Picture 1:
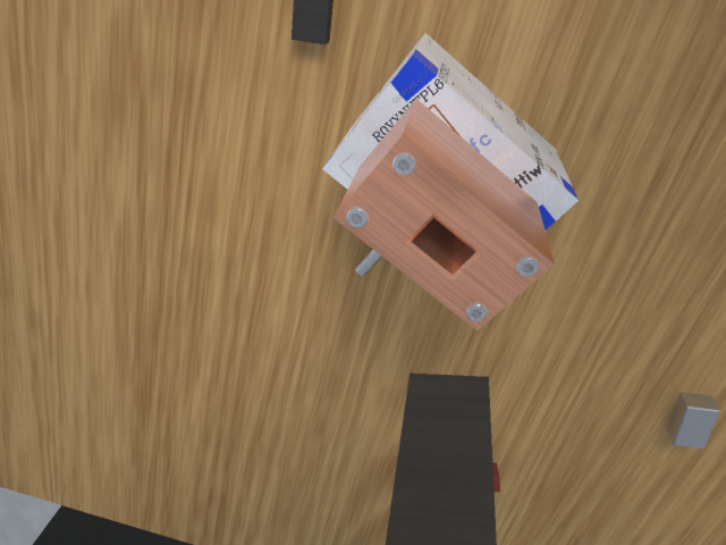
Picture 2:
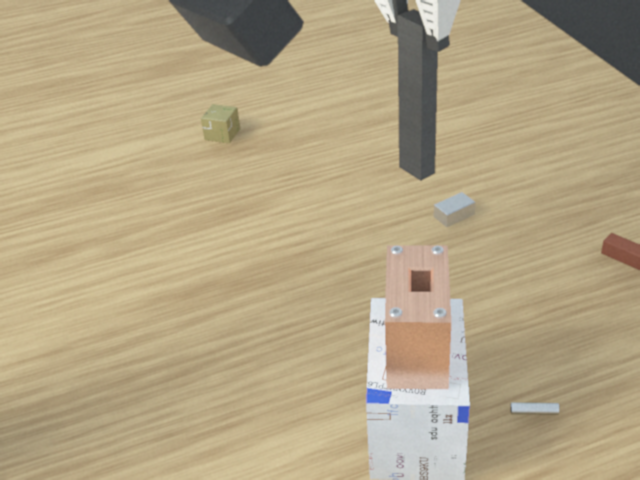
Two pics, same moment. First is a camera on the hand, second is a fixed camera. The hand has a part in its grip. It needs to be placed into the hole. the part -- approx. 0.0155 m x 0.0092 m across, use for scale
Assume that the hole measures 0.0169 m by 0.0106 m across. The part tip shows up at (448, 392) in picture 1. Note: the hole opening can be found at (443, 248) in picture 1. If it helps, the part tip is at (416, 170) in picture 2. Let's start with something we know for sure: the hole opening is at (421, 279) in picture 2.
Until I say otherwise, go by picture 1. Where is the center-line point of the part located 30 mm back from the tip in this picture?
(442, 516)
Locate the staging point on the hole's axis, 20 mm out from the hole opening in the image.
(440, 280)
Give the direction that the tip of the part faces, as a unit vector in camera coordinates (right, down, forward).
[0.16, -0.47, 0.87]
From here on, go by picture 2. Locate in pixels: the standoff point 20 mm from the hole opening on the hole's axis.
(421, 250)
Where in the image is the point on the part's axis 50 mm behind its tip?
(417, 76)
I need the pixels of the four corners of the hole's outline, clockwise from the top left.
(410, 268), (431, 268), (431, 290), (410, 290)
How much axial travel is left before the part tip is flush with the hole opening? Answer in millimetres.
67.2 mm
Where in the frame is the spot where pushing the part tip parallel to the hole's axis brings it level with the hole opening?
(416, 275)
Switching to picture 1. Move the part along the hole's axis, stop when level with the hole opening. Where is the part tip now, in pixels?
(455, 248)
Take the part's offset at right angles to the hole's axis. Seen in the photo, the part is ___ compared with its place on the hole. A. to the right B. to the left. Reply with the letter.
A
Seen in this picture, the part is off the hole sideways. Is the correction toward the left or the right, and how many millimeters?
Toward the left, 3.6 mm
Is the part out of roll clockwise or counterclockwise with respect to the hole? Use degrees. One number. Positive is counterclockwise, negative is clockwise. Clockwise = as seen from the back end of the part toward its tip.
+41.7
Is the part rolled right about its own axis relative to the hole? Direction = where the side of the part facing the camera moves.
no
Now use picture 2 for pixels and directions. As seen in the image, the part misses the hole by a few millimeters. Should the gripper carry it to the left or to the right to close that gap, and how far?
To the right, 2.5 mm
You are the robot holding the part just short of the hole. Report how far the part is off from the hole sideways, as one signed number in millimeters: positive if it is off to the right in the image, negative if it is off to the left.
-2.5 mm
